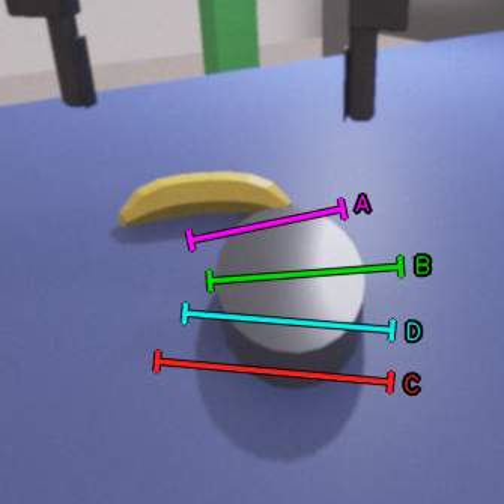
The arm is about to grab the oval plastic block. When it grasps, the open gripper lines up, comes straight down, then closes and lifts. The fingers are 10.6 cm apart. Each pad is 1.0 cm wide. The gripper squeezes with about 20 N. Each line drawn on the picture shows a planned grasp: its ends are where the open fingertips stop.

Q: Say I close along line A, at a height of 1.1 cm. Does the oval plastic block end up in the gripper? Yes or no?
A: No
